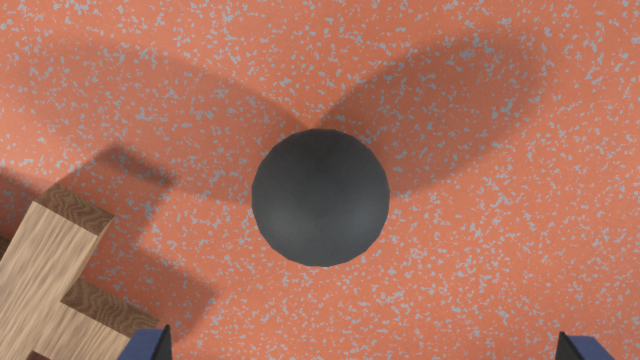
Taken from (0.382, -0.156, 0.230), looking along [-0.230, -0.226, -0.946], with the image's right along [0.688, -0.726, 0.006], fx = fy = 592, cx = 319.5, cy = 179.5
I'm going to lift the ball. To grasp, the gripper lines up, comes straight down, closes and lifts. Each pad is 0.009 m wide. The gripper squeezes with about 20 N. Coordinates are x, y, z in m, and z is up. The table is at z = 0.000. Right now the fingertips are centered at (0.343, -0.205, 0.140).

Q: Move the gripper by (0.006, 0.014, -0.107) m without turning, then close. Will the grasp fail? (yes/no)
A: yes
